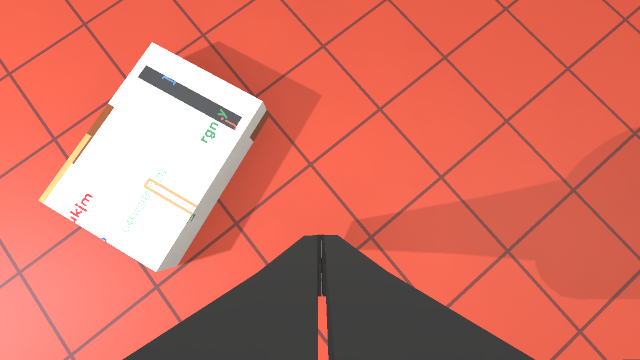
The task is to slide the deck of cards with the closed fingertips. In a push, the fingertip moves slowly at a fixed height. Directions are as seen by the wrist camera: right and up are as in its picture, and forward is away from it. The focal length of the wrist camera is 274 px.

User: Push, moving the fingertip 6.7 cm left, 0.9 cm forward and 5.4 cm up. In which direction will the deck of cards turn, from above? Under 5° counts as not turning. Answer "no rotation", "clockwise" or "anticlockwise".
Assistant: anticlockwise
